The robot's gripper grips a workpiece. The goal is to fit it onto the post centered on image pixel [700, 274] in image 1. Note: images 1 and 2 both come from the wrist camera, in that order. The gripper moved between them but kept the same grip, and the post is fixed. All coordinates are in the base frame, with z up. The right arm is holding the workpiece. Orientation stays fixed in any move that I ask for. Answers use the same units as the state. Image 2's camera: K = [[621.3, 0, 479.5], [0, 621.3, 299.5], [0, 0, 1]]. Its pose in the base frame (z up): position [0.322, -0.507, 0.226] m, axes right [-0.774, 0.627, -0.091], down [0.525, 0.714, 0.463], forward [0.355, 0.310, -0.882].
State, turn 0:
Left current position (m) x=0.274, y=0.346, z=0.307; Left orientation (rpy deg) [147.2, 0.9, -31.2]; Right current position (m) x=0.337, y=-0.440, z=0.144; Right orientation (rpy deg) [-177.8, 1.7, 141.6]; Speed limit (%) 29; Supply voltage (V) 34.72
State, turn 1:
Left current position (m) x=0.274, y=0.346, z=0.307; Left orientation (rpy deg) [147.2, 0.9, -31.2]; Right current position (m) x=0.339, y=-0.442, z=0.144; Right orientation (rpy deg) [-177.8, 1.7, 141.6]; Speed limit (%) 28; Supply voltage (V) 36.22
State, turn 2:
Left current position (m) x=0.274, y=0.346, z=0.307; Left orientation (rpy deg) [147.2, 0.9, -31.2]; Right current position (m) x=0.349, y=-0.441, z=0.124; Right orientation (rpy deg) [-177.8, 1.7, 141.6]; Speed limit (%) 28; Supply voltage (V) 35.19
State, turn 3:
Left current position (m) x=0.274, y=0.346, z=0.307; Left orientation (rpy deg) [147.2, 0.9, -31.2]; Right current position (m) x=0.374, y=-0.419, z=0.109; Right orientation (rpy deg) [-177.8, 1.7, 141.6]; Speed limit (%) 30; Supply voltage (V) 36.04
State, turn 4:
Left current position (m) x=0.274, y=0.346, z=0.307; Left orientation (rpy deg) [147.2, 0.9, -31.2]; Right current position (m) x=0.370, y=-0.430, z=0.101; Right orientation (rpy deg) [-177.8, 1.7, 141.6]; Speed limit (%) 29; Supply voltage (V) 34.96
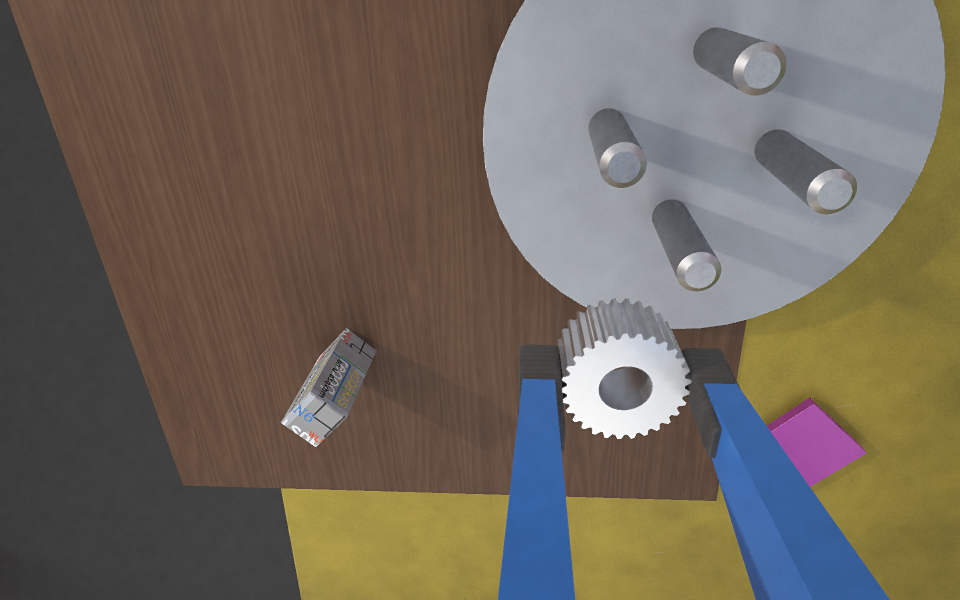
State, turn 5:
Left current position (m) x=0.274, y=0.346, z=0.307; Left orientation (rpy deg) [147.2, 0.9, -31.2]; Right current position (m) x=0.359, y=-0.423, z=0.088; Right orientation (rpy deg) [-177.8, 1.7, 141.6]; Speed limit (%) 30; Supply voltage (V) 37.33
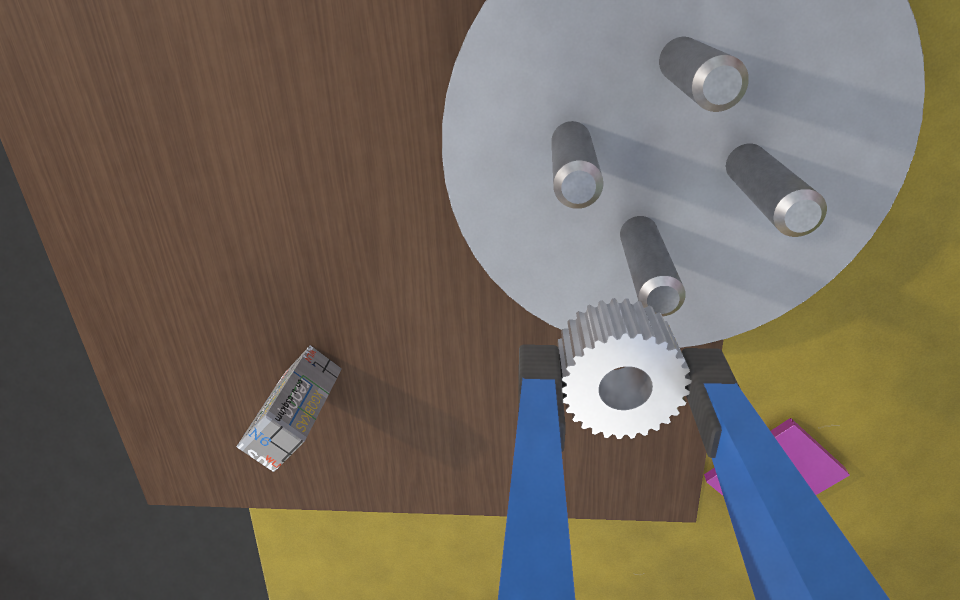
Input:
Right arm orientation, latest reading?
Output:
[-177.8, 1.7, 141.6]
